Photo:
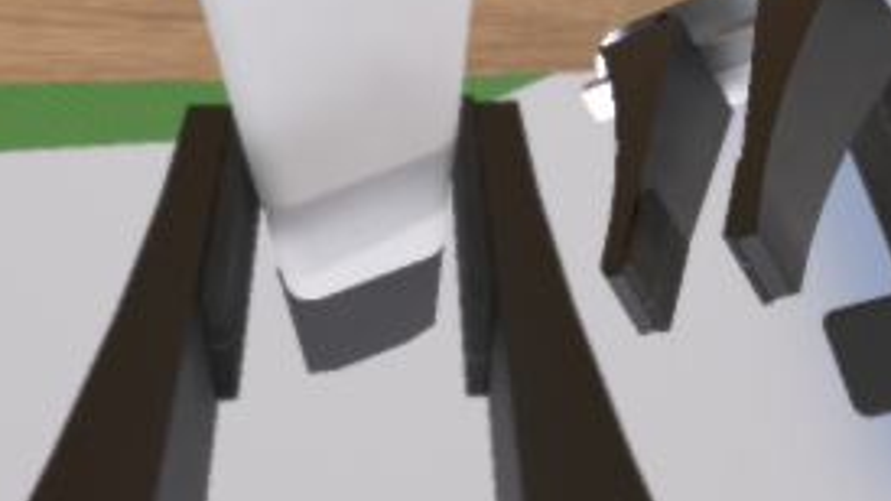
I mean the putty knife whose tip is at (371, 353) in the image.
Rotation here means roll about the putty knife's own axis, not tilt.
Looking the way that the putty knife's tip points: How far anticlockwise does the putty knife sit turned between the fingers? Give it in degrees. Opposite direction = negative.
20
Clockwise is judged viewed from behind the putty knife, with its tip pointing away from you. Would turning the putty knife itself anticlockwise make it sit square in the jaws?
no
